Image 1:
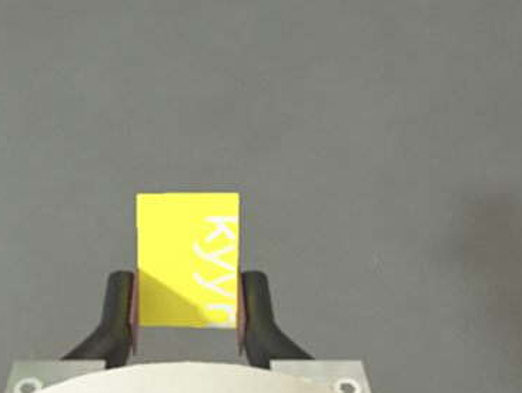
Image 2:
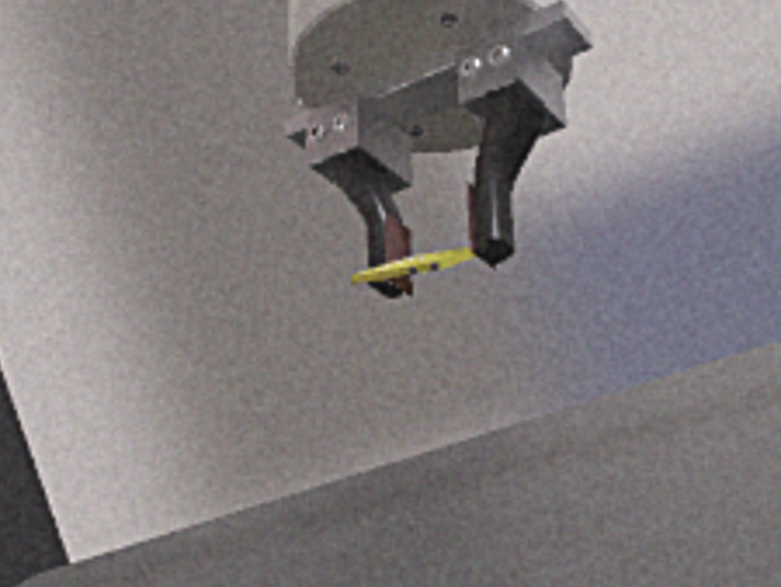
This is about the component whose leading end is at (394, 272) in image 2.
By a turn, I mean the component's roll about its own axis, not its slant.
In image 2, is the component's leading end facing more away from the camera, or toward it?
Toward
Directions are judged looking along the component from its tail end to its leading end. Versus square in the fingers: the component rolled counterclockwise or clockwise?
Counterclockwise
